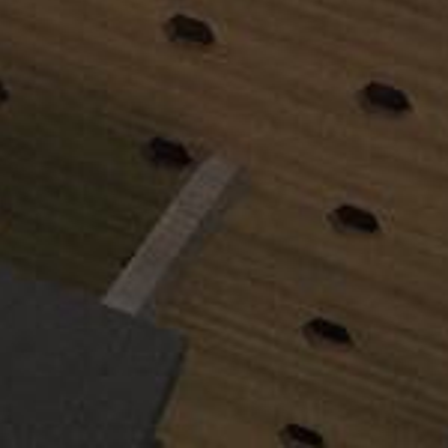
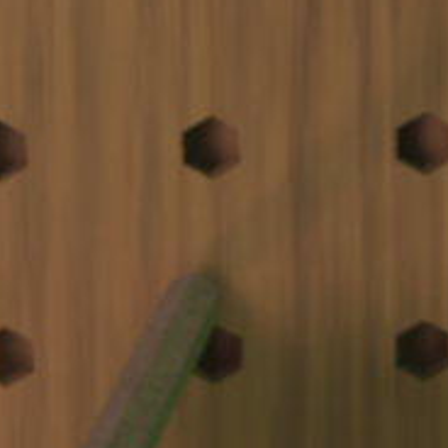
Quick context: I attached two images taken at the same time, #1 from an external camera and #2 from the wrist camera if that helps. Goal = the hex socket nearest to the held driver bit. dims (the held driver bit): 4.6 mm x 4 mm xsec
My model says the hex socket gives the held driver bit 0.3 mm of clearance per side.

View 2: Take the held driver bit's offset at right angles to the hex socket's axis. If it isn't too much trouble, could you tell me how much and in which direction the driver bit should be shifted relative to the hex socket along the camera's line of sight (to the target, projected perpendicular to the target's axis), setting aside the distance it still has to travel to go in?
5.5 mm away from the camera

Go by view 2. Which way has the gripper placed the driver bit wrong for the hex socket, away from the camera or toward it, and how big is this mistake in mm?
Toward the camera, 5.5 mm.

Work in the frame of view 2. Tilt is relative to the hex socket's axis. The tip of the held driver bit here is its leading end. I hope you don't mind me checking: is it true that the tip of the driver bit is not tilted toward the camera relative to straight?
No

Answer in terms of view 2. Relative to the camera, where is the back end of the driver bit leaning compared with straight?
Away from the camera

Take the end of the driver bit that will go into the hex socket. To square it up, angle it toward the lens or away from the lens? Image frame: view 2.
Away from the lens

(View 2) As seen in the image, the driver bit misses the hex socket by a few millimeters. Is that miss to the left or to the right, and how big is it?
To the left, 0.8 mm

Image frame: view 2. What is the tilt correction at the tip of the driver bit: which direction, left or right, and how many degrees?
Left, 18°
